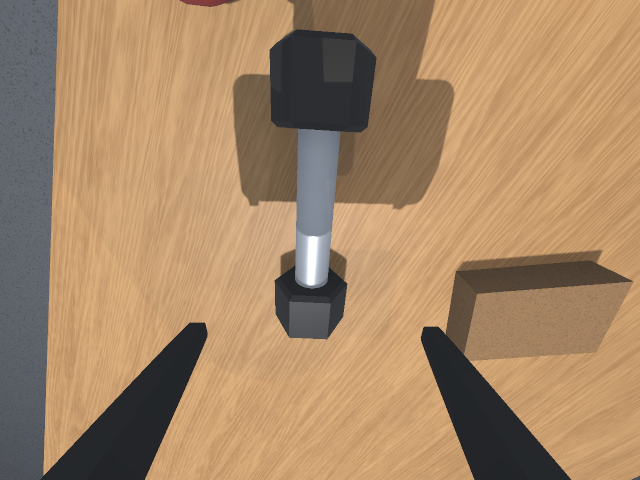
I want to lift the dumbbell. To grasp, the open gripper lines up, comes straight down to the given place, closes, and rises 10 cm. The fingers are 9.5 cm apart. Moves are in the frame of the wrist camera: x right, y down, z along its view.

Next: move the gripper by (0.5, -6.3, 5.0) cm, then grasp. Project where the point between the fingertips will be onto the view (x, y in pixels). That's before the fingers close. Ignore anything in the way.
(324, 204)

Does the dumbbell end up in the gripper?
Yes
